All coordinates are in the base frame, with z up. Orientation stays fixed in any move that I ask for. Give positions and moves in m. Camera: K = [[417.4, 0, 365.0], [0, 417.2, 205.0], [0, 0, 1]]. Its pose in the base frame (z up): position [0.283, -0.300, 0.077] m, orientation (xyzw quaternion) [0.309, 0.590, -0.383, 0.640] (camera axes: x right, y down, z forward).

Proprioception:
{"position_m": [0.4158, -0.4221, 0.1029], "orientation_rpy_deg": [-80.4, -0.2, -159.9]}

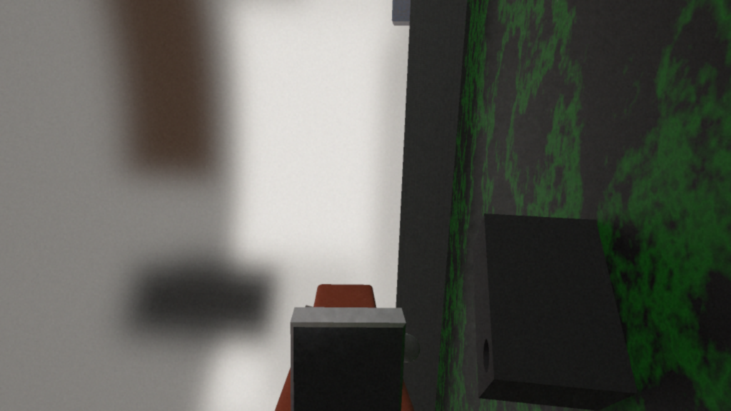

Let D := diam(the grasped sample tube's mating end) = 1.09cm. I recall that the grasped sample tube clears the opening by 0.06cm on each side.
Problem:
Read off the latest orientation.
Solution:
[-80.4, -0.2, -159.9]
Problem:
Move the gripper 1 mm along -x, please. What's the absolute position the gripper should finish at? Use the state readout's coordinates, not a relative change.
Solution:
[0.4148, -0.4221, 0.1029]
